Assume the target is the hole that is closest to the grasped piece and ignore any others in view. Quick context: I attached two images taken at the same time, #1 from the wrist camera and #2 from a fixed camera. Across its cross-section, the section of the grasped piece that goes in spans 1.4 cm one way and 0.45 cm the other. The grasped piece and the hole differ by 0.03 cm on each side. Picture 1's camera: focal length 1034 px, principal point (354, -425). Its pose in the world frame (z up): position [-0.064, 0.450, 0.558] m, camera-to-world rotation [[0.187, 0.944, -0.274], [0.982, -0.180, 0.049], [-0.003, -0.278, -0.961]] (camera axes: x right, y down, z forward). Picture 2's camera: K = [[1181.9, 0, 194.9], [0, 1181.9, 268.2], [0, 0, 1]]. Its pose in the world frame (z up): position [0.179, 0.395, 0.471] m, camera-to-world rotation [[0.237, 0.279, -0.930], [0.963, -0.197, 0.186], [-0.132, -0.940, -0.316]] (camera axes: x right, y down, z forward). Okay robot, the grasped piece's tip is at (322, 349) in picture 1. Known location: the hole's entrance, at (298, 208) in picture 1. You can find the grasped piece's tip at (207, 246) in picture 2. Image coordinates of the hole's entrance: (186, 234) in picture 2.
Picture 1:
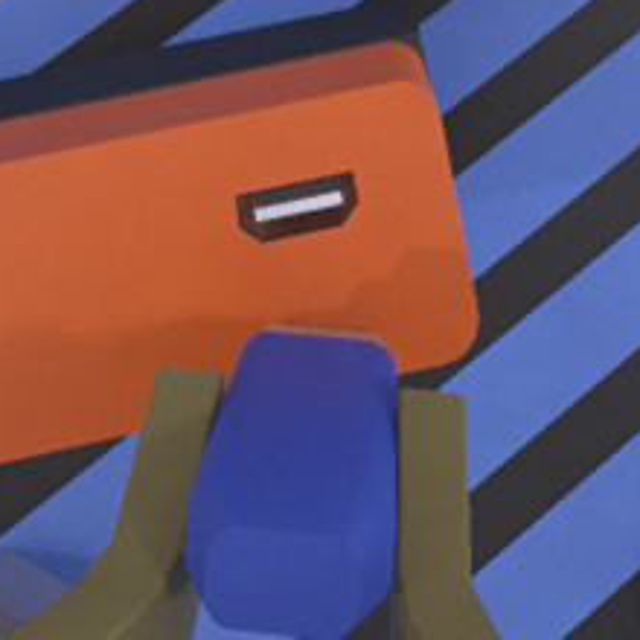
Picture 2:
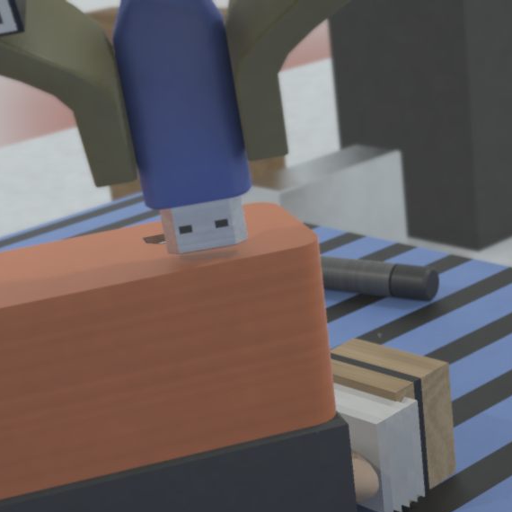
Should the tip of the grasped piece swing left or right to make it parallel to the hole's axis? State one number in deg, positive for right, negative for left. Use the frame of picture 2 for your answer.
-3
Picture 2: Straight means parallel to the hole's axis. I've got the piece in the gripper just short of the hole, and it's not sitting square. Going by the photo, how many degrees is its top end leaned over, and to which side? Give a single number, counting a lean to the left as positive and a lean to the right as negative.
3°
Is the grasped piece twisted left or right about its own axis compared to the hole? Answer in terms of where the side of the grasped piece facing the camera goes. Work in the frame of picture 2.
Left
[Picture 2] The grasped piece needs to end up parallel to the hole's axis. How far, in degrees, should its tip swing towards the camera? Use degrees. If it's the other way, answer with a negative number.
0
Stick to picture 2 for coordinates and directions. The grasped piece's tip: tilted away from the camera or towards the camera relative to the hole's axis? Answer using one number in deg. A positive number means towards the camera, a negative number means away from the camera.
0
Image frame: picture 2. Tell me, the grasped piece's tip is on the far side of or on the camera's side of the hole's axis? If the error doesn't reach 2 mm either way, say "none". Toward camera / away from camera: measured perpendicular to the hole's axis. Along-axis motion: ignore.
Camera's side
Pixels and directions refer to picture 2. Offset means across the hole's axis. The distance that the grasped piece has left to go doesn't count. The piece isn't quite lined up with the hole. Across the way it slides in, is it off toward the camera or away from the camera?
toward
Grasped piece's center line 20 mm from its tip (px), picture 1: (308, 433)
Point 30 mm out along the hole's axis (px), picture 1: (281, 301)
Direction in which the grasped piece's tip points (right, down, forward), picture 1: [0.05, 0.28, 0.96]
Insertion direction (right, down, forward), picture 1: [0.00, 0.28, 0.96]
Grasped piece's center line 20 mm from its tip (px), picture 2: (187, 133)
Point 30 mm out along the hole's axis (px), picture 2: (163, 72)
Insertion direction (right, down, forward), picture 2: [0.13, 0.94, 0.32]
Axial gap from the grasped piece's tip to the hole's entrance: 0.0017 m
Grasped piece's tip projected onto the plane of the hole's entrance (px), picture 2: (209, 255)
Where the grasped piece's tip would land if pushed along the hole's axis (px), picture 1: (323, 342)
